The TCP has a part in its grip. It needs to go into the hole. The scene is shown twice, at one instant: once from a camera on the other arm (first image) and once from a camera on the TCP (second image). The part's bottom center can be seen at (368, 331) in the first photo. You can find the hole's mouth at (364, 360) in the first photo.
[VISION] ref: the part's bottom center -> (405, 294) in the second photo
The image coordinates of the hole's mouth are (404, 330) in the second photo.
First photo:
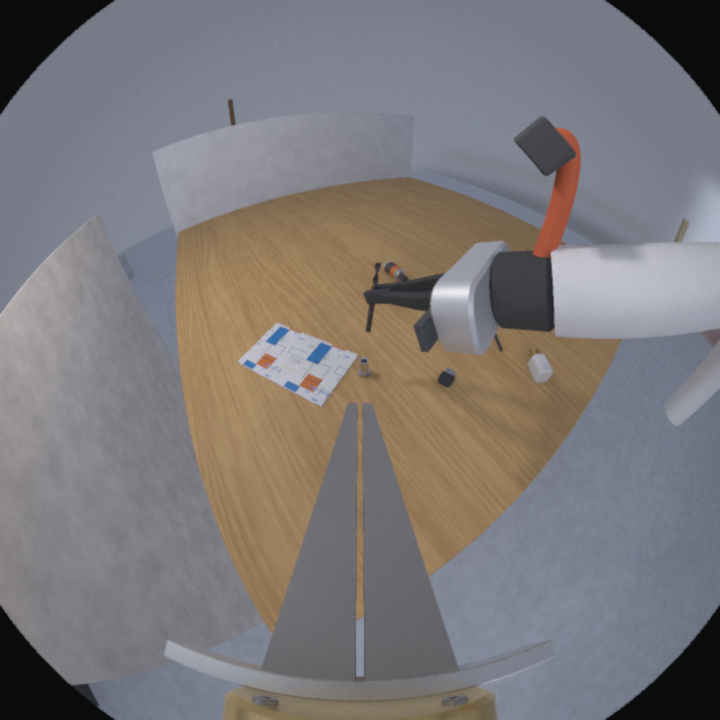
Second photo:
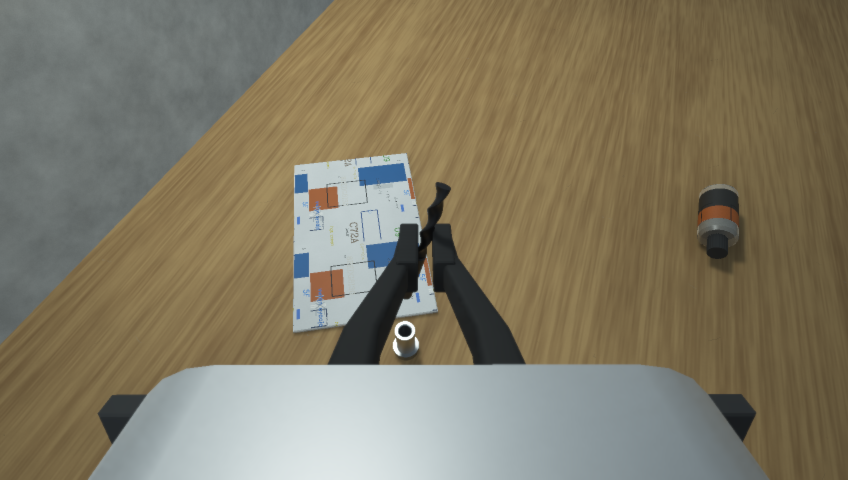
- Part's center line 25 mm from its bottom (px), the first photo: (371, 310)
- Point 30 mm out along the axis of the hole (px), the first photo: (363, 342)
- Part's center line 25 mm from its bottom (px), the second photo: (415, 266)
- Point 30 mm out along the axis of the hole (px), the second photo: (403, 305)
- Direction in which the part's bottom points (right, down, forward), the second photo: [-0.20, 0.58, 0.79]
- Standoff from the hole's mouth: 48.2 mm
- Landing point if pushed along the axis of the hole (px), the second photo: (408, 337)
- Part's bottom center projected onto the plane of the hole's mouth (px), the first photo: (367, 361)

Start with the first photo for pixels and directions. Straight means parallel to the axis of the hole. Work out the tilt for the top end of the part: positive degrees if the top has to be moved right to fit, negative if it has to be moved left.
-7°

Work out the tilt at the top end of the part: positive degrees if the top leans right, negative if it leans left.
+7°

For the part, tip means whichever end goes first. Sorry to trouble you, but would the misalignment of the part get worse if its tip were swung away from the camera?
No

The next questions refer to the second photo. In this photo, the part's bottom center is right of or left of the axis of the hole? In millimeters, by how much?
1.6 mm right
